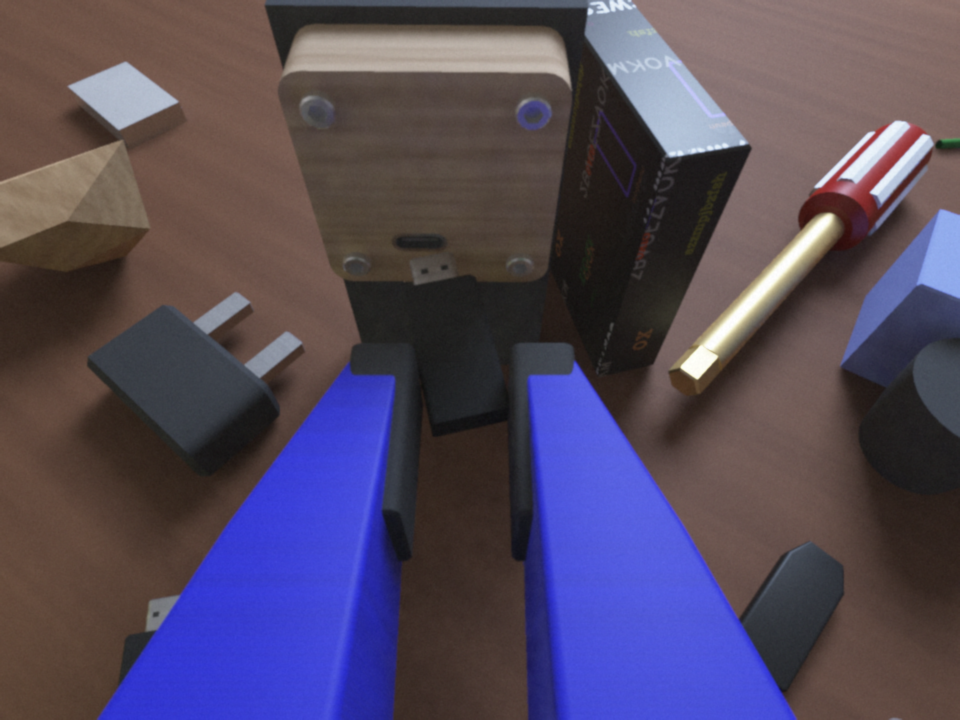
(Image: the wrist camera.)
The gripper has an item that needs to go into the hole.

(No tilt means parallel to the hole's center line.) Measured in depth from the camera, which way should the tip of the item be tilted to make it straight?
Away from the camera

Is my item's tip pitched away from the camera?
No.

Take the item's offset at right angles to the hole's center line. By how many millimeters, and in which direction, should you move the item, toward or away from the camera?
0.8 mm toward the camera

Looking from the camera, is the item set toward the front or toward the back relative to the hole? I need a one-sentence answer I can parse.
It is set toward the back.

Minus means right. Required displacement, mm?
2.3 mm

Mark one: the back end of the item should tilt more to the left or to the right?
left

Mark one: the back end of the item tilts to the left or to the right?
right

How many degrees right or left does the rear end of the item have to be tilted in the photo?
15° left.
